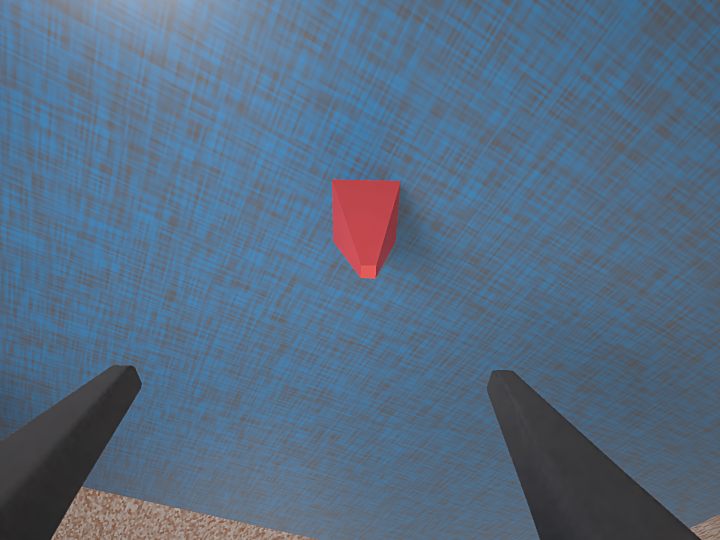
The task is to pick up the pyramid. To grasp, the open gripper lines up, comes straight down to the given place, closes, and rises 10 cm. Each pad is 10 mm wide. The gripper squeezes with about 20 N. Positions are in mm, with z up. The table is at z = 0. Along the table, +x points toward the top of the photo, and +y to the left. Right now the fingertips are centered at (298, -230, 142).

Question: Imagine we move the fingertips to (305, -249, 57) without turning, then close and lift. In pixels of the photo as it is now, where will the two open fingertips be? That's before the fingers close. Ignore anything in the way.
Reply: (267, 225) and (473, 229)

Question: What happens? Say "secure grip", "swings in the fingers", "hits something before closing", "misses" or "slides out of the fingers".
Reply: misses

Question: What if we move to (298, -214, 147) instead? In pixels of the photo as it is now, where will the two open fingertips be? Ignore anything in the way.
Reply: (65, 391) and (434, 396)

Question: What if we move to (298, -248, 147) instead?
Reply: (194, 390) and (559, 394)
